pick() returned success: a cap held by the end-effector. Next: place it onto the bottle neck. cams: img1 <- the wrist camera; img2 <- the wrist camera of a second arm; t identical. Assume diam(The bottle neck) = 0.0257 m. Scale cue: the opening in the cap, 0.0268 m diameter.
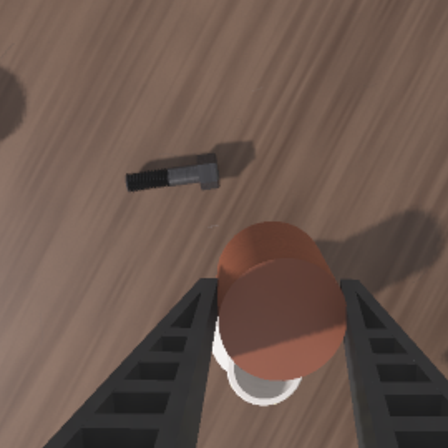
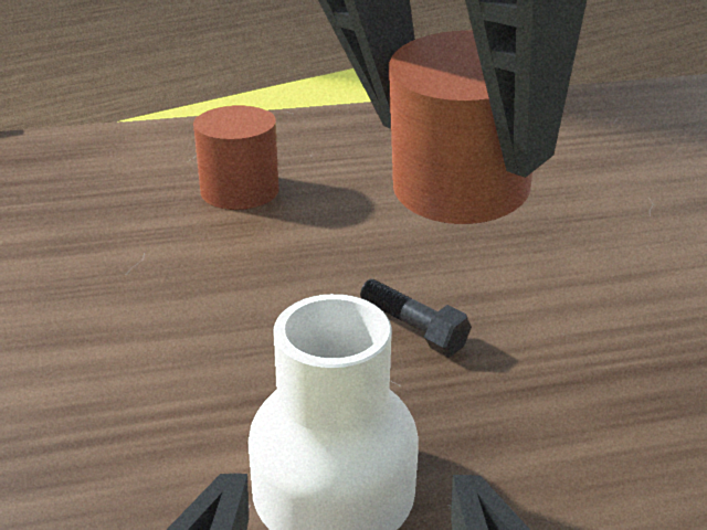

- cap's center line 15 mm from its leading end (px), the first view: (276, 294)
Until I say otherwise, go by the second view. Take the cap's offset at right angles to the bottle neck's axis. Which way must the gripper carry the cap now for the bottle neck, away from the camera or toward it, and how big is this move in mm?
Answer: Toward the camera, 26 mm.
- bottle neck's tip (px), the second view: (332, 327)
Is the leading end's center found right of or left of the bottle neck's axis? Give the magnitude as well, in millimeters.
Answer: 27 mm right
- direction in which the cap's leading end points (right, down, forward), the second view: [0.06, 0.77, 0.64]
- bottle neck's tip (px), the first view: (265, 367)
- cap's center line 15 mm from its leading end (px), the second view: (463, 126)
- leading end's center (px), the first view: (270, 272)
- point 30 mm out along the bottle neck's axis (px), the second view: (332, 207)
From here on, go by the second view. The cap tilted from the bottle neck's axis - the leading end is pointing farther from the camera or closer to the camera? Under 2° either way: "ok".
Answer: farther
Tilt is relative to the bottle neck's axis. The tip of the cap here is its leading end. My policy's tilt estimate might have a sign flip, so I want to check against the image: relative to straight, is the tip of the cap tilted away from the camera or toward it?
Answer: The tip is tilted away from the camera.
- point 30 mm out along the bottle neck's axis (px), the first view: (272, 414)
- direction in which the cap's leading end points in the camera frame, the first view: [-0.12, -0.15, 0.98]
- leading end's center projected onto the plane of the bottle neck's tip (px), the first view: (266, 254)
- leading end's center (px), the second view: (461, 183)
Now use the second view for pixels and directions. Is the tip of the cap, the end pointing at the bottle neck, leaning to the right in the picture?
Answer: Yes
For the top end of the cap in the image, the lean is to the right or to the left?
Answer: left
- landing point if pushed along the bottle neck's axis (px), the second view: (454, 266)
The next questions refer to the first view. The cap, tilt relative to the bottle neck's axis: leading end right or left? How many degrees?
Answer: 1° left
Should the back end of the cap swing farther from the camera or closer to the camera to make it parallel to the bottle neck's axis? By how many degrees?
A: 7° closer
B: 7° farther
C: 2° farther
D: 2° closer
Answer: A
